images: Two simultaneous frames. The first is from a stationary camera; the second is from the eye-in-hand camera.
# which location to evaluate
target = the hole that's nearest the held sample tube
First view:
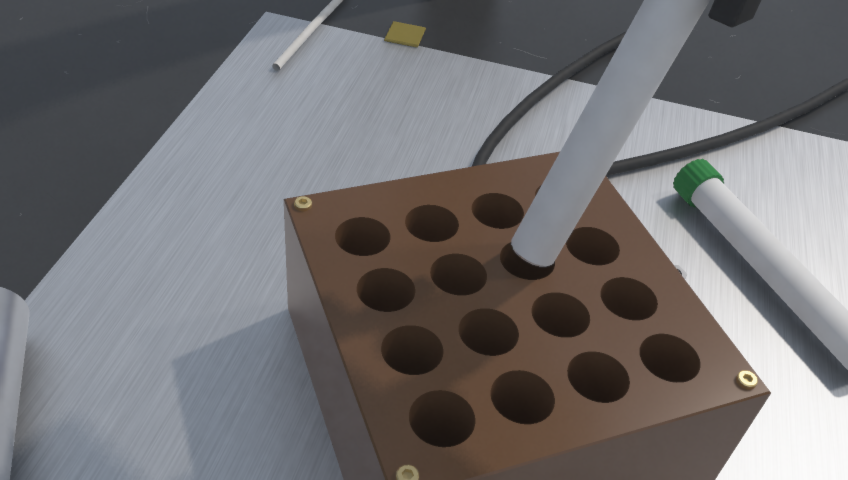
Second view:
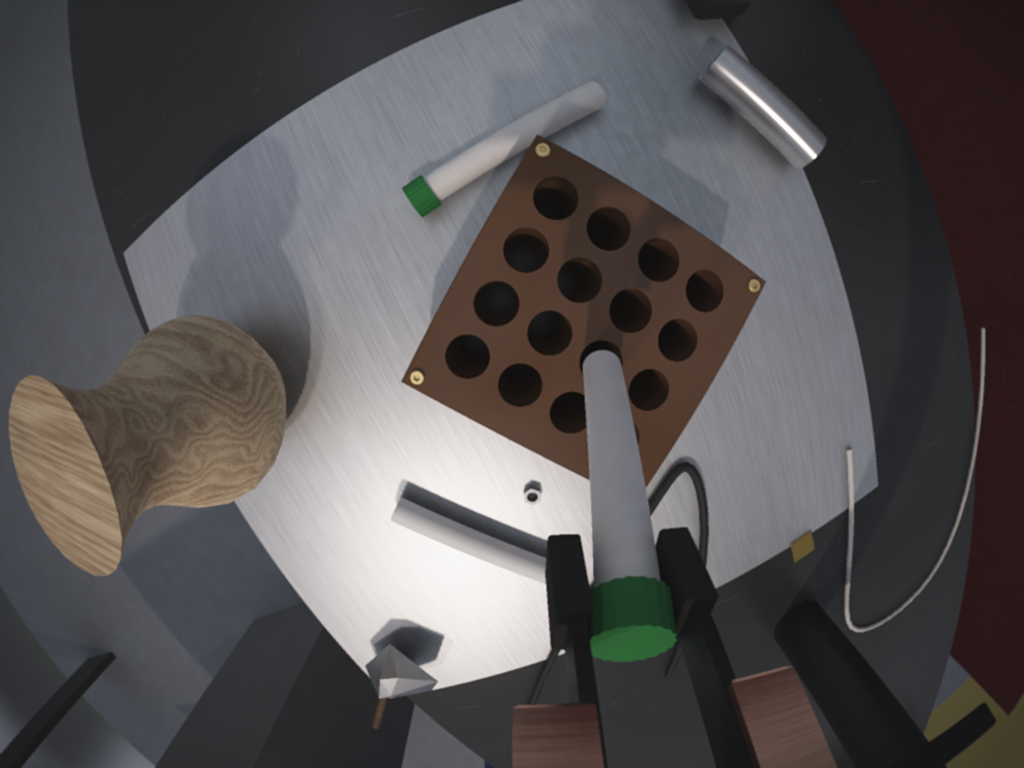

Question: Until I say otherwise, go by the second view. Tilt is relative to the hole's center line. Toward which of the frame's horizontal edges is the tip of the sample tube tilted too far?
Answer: Toward the top edge

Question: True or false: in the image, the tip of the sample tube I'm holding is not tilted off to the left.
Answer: True

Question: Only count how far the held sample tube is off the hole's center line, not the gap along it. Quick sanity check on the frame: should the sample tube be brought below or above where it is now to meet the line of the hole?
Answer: Above

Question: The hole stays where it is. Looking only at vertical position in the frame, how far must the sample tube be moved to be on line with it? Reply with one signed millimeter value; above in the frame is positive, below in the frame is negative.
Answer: +1.1 mm

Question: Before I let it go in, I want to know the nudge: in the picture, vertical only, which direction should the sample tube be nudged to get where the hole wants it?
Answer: Up
